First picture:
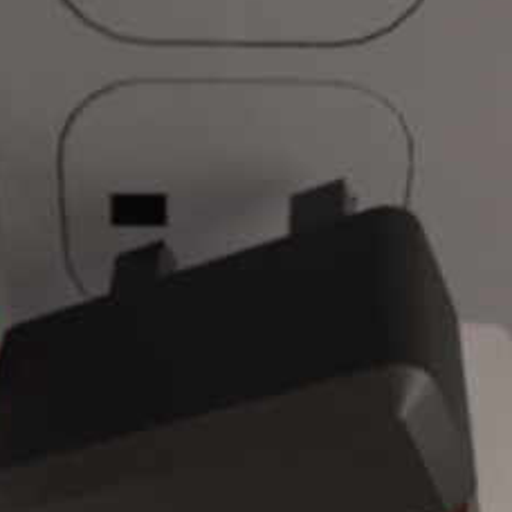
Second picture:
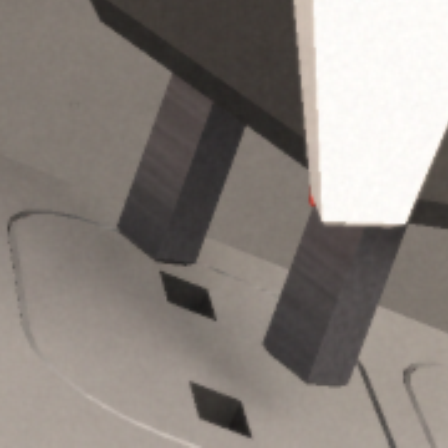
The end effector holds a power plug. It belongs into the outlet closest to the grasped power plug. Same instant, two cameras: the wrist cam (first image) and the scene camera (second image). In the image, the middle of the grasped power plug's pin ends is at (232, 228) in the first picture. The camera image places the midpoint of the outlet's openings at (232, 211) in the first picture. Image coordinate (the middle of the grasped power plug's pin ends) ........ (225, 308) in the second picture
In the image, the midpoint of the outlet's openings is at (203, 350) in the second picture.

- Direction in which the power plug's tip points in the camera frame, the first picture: [0.10, -0.72, 0.69]
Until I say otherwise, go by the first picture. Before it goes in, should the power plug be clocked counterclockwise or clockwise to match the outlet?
clockwise
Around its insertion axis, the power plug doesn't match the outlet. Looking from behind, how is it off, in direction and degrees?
Counter-clockwise by 25°
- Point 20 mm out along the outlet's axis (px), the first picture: (232, 308)
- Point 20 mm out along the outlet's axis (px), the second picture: (314, 128)
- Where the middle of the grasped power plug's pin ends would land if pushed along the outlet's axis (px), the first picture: (232, 211)
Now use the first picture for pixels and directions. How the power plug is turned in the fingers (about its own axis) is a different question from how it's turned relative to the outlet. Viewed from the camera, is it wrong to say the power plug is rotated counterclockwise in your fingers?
No
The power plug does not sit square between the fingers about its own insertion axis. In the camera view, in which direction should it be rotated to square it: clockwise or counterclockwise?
Clockwise
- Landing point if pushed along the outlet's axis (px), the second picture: (204, 350)
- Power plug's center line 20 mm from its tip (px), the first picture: (221, 344)
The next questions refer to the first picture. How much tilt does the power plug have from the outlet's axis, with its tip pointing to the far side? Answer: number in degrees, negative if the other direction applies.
-6
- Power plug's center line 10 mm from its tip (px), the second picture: (268, 191)
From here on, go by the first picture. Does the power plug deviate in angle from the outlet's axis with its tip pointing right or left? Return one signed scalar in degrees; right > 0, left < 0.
3
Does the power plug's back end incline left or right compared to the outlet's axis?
Left
